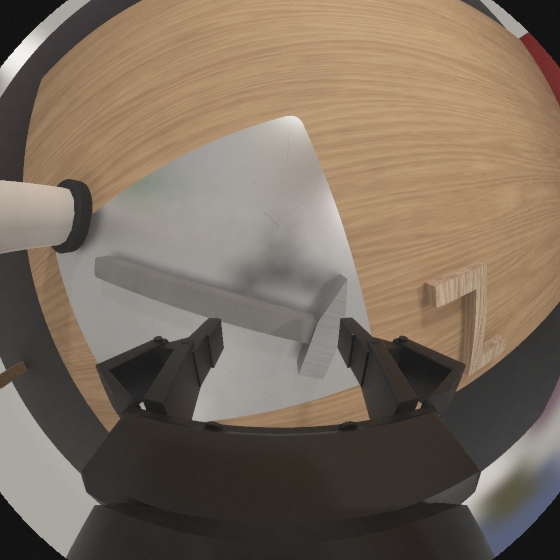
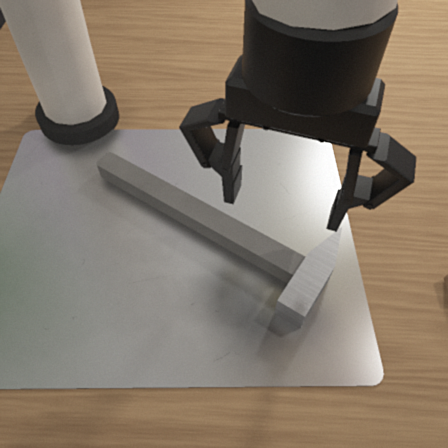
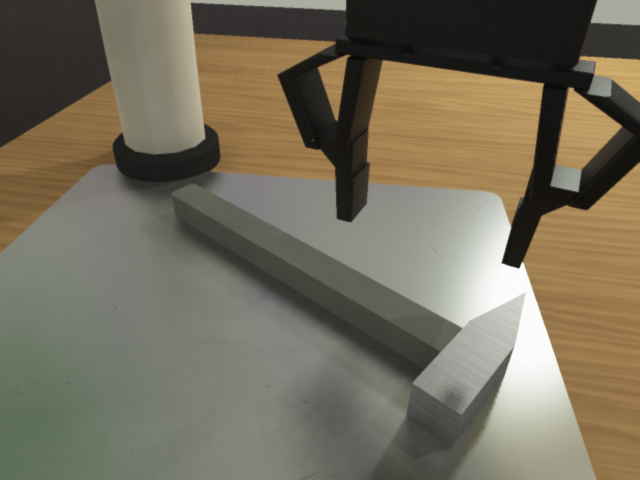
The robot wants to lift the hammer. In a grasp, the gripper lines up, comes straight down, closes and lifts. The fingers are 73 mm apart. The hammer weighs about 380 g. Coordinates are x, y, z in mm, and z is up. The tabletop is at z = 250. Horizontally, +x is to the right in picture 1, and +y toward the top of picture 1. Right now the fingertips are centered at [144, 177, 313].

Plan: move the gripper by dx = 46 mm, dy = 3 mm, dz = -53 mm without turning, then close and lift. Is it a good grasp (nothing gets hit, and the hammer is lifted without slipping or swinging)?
No.

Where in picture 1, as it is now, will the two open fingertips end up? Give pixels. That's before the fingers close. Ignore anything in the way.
[291, 304] and [372, 302]

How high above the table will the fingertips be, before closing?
11 mm

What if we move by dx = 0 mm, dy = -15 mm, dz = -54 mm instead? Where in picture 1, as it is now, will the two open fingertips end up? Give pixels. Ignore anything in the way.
[239, 322] and [322, 322]

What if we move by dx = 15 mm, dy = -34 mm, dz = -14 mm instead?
[251, 367] and [348, 365]

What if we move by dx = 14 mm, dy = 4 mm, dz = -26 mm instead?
[250, 314] and [348, 313]

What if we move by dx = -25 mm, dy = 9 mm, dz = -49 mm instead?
[208, 298] and [294, 298]

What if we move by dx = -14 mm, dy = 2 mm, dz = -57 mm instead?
[223, 303] and [306, 304]

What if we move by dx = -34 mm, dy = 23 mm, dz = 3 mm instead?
[167, 298] and [284, 300]

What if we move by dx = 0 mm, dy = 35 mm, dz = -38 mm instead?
[232, 269] and [329, 268]

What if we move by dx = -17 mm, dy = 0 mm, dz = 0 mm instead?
[197, 332] and [312, 334]
